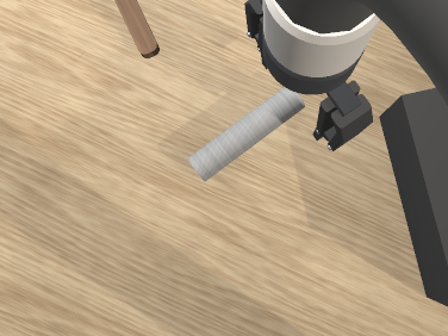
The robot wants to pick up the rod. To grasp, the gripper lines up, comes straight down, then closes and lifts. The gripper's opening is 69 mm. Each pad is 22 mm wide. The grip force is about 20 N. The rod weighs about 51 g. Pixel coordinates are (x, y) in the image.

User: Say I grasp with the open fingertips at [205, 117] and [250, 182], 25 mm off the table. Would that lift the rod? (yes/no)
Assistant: no
